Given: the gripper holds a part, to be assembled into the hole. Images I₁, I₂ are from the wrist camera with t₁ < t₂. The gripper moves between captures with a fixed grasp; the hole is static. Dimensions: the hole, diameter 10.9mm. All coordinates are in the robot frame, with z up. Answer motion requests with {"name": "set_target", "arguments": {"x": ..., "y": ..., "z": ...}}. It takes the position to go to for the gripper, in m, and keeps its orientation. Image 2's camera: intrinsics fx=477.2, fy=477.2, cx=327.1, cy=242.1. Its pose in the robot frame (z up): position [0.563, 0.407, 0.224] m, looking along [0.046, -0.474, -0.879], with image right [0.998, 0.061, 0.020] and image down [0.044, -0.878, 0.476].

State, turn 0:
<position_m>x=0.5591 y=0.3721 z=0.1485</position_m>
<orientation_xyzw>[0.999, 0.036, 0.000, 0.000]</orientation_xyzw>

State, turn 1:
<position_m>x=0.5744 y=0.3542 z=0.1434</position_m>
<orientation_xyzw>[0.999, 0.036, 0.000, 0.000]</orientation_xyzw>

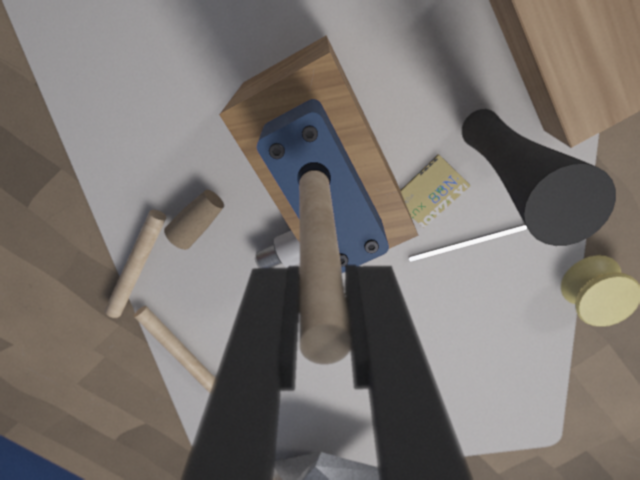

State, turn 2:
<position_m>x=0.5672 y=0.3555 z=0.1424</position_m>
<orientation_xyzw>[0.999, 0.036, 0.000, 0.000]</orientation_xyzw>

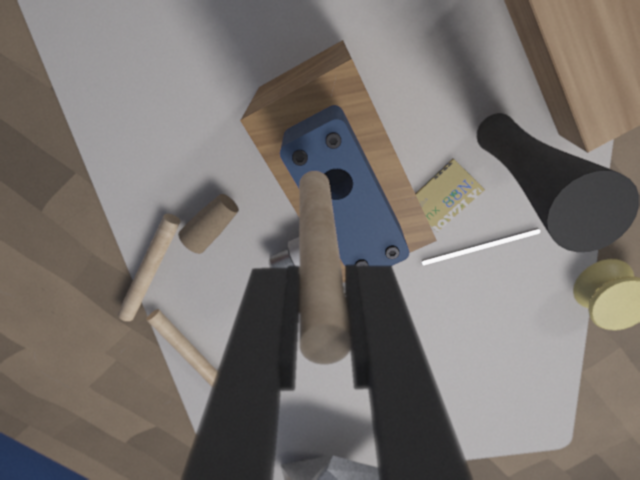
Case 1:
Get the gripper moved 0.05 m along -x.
{"name": "set_target", "arguments": {"x": 0.5172, "y": 0.3555, "z": 0.1424}}

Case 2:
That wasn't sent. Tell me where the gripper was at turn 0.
x=0.5591 y=0.3721 z=0.1485

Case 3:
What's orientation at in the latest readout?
[0.999, 0.036, 0.000, 0.000]
